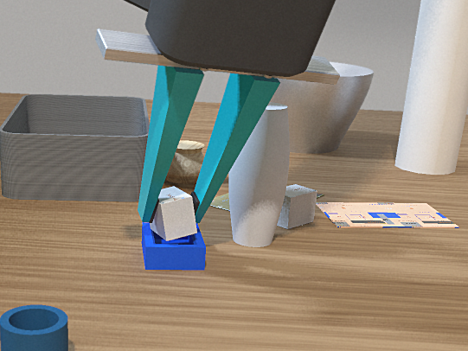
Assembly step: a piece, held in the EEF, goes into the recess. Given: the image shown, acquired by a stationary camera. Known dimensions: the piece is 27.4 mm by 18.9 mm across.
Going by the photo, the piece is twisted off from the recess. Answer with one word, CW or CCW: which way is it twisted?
CCW
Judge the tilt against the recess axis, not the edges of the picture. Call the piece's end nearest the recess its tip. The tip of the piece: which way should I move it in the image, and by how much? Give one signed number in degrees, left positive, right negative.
11°
